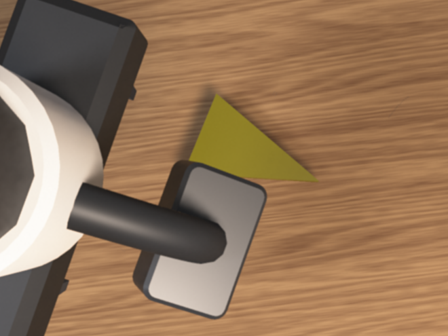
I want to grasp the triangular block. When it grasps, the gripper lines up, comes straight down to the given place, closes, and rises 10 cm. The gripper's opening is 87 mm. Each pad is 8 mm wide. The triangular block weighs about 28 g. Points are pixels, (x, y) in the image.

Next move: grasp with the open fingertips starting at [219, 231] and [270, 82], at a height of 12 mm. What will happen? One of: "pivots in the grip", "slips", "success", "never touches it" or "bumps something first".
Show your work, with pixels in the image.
Way in: clear.
The fingers overlap it by 7 mm from their tips.
Width at the pads: 31 mm
Once gripped, the pads press on it about 20° from head-on.
Weight: about 28 g
Center of mass: [240, 150], 4 mm horizontally from the middle of where it's gripped
The pads can hold that.
Answer: success
